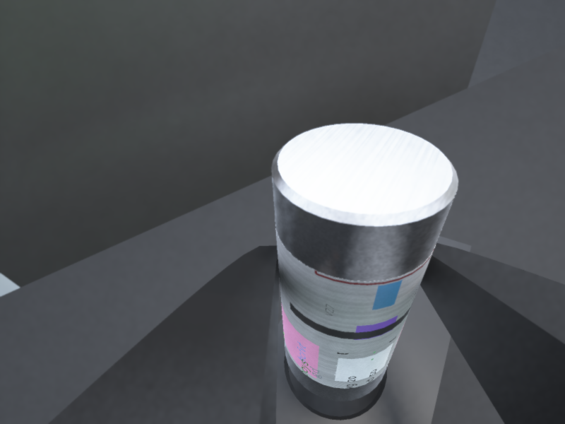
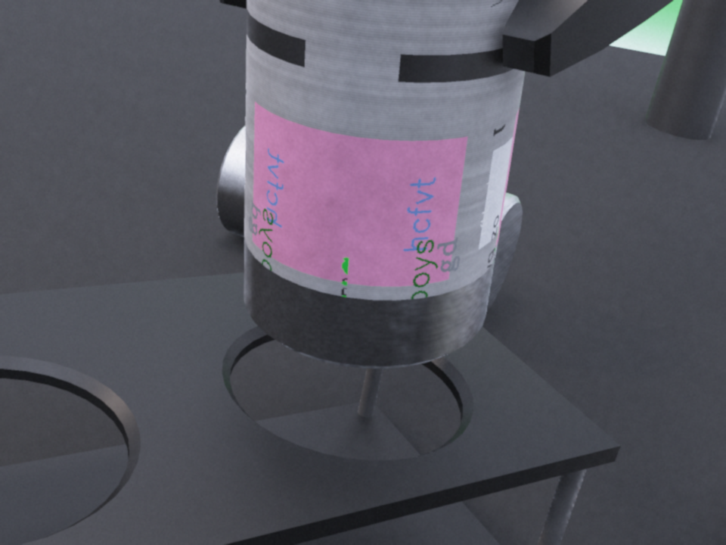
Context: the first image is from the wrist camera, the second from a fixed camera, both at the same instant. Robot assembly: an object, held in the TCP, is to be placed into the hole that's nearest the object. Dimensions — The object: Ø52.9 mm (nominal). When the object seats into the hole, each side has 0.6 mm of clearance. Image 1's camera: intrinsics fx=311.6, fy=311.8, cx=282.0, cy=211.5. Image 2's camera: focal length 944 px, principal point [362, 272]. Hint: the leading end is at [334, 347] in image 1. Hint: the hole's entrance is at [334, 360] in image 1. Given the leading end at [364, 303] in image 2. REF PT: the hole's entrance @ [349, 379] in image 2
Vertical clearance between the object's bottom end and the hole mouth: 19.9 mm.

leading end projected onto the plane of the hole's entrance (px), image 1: [334, 360]
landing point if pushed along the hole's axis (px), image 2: [349, 379]
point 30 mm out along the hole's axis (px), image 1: [335, 339]

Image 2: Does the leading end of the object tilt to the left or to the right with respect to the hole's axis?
right

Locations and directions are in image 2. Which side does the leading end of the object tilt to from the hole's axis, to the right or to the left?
right
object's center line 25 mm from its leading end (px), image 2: [373, 200]
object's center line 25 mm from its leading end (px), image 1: [338, 321]

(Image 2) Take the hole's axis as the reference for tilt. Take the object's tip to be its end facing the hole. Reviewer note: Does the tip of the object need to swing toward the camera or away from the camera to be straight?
The tip needs to swing 4° toward the camera.

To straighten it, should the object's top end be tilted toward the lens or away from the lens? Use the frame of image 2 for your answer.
Away from the lens, 4 degrees.
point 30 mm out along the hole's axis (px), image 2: [373, 263]

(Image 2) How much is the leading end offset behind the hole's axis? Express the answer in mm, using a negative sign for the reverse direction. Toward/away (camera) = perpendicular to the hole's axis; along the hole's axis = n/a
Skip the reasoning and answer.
0.0
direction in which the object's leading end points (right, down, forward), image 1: [0.04, 0.76, 0.65]

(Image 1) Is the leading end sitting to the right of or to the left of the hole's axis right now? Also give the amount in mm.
0.1 mm right
